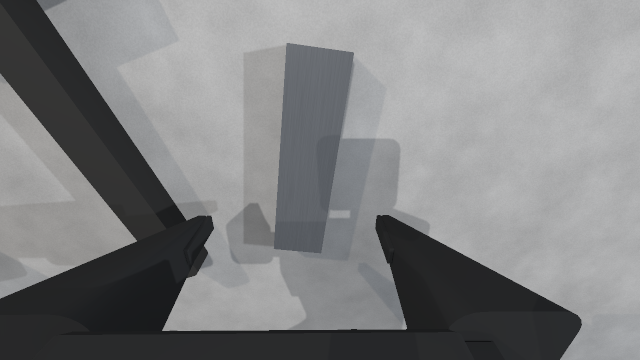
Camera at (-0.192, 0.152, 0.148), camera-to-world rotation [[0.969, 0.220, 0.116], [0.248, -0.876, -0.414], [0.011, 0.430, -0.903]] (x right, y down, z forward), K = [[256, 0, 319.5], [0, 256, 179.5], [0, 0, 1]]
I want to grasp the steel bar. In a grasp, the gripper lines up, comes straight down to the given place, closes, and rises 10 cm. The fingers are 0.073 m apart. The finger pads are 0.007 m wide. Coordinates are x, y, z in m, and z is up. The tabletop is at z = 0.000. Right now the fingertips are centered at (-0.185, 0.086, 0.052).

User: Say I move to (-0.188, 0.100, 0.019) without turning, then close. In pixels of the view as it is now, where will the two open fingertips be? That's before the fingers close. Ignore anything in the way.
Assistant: (232, 163) and (367, 163)

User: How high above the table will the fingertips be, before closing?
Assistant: 0.019 m

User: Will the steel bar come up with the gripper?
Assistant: No.
